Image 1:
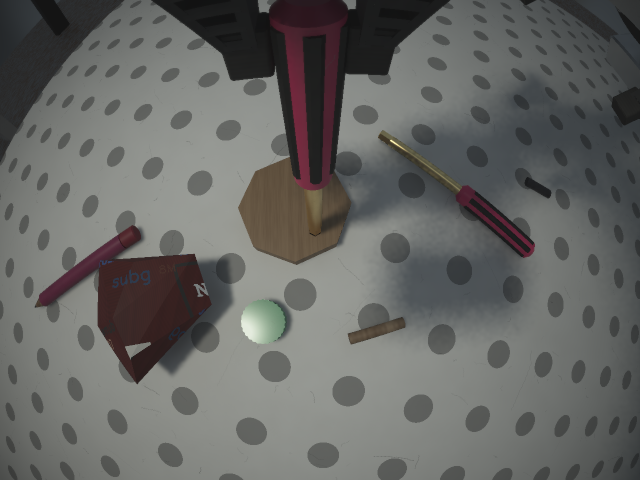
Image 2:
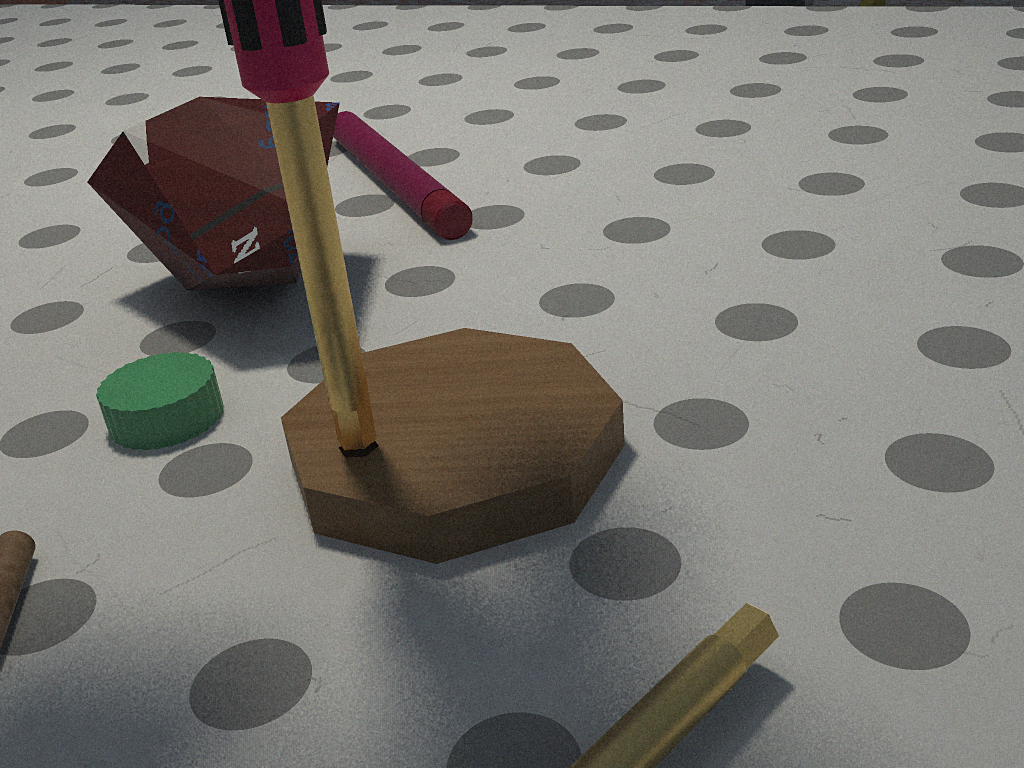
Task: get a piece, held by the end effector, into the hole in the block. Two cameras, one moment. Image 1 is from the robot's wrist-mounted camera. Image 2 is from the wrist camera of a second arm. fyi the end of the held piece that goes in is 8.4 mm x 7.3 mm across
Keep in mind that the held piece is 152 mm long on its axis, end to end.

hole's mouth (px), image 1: [315, 230]
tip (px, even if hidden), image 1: [315, 229]
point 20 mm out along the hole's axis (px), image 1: [314, 220]
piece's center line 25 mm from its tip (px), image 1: [314, 216]
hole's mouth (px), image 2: [358, 446]
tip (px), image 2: [357, 441]
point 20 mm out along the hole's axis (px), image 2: [342, 365]
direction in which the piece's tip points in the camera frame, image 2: [0.09, 0.86, 0.51]
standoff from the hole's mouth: 1 mm
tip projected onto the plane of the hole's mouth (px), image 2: [358, 446]
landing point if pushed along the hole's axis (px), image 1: [315, 230]
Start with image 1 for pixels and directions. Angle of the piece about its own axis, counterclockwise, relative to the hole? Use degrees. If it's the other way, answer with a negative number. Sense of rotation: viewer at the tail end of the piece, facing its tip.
0
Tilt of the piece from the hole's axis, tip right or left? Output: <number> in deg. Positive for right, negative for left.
0
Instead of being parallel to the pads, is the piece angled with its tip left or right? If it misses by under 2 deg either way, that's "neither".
neither
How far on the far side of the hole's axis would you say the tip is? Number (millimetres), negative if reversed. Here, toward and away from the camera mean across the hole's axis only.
0
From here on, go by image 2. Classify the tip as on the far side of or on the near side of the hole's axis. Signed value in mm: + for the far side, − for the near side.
0
